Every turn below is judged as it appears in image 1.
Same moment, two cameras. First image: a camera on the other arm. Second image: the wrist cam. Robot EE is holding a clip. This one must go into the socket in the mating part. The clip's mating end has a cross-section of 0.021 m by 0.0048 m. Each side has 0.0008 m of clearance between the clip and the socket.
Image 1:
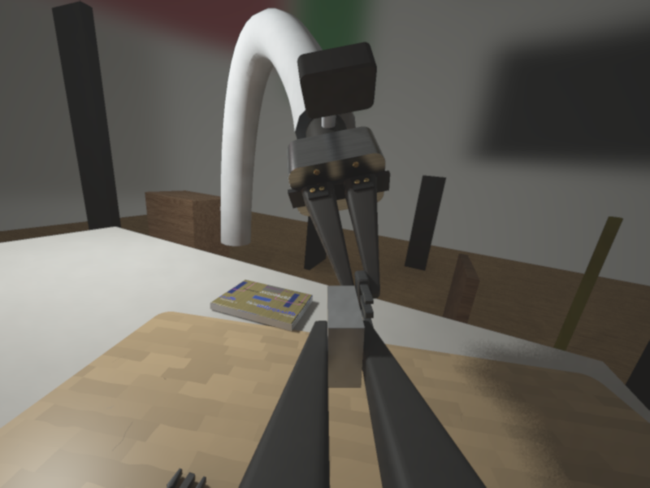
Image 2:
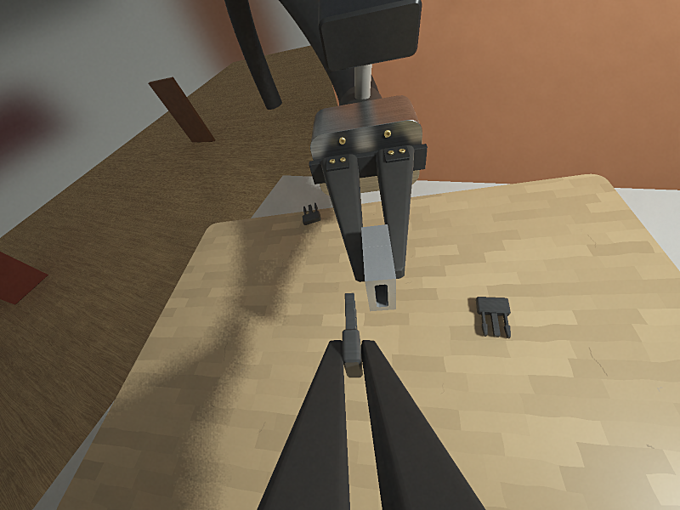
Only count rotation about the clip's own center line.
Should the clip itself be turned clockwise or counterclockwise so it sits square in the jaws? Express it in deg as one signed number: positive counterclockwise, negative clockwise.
7

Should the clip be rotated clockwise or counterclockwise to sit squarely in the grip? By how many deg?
counterclockwise, 7 degrees

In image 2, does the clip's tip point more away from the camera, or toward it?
away
